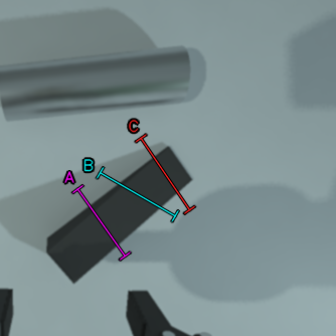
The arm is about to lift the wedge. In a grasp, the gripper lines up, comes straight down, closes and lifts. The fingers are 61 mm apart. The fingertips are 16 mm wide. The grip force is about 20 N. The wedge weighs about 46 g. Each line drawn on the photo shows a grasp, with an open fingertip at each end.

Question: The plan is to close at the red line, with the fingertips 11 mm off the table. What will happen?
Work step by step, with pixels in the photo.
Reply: Open fingertips: (141, 138) and (189, 209)
Way in: clear.
Between the pads: nothing. They close 3 mm short of it.
Answer: The fingers miss it, and close on air.
